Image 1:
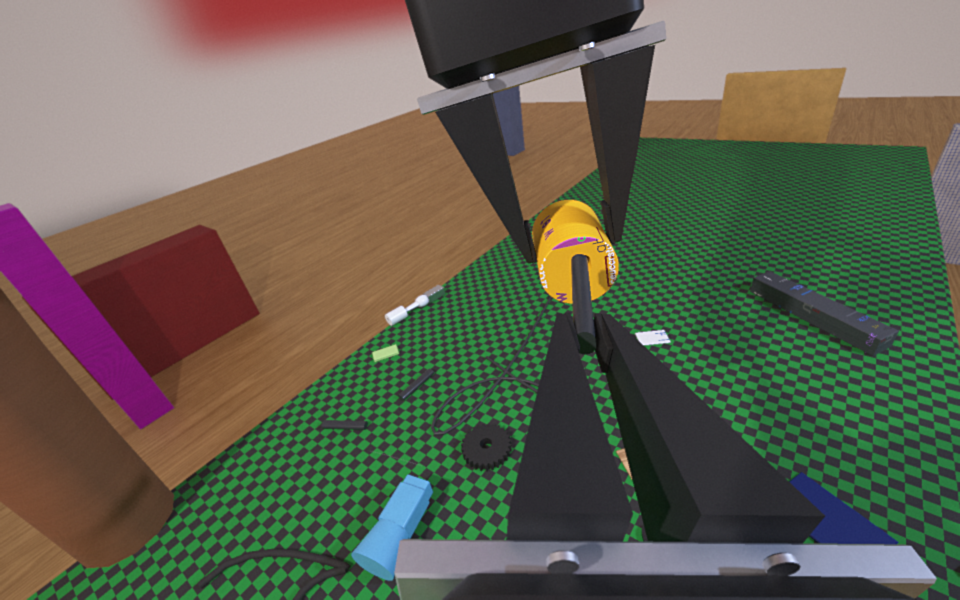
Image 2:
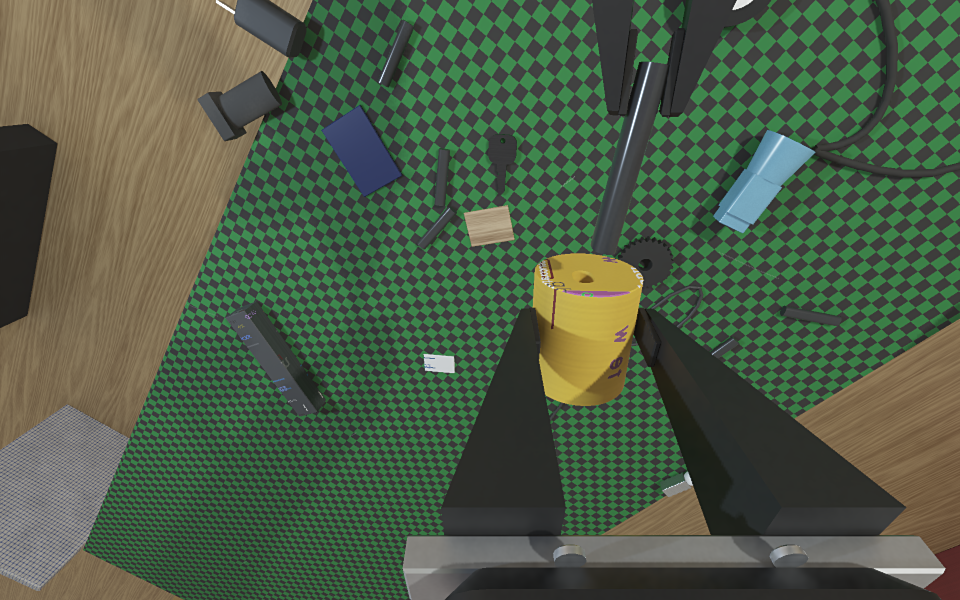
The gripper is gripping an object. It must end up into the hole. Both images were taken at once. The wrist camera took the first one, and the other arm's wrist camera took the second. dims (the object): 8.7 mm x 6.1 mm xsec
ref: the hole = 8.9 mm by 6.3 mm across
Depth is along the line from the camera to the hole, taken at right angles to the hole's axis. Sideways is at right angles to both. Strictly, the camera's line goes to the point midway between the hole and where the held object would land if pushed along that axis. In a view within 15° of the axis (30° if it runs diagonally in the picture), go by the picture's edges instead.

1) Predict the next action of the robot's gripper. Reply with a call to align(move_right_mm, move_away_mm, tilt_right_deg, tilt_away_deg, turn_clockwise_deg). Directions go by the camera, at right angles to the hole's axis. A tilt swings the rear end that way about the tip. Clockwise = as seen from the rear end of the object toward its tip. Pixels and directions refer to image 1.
align(1.2, 8.1, 8, 1, -2)

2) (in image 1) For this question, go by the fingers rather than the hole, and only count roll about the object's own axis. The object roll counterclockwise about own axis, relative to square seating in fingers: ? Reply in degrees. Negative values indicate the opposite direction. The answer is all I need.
13
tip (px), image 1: (579, 263)
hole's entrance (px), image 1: (583, 264)
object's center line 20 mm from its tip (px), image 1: (581, 296)
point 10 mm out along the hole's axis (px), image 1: (587, 277)
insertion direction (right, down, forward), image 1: [0.00, -0.56, 0.83]
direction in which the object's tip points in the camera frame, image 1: [0.13, -0.59, 0.80]
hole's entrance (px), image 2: (583, 276)
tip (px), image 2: (602, 248)
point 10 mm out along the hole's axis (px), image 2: (586, 244)
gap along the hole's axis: 11.6 mm
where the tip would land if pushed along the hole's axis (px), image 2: (597, 288)
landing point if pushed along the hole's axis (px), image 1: (574, 248)
